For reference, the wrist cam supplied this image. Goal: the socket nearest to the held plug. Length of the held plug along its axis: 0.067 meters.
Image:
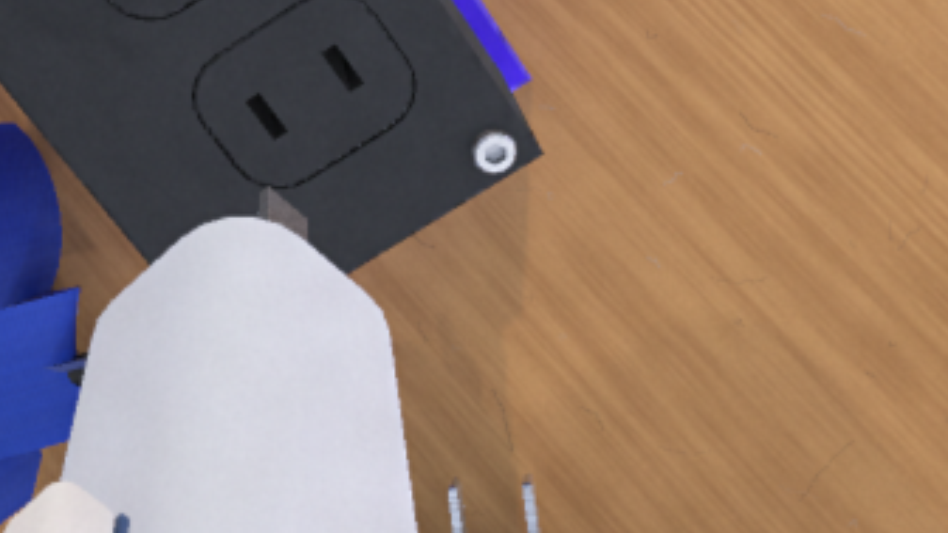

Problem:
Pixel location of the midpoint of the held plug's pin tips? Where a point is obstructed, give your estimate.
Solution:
(245, 238)
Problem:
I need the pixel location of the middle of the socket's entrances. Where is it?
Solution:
(304, 92)
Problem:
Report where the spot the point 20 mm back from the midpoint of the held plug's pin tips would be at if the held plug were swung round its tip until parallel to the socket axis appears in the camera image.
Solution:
(245, 336)
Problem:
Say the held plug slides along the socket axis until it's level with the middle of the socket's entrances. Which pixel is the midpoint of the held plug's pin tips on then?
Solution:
(245, 134)
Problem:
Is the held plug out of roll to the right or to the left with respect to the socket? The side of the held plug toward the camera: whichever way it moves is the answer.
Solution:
Left
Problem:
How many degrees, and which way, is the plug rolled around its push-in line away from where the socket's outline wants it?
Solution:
11° counterclockwise.
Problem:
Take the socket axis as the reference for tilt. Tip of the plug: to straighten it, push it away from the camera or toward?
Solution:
Away
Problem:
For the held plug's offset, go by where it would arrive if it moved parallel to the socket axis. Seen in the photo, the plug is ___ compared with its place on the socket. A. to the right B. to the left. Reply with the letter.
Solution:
B
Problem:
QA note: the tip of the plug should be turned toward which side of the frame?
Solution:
Left
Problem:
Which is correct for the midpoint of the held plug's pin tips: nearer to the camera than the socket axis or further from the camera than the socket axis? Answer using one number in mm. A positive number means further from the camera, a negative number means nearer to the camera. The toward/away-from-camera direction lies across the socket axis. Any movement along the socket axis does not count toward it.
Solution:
+5.7
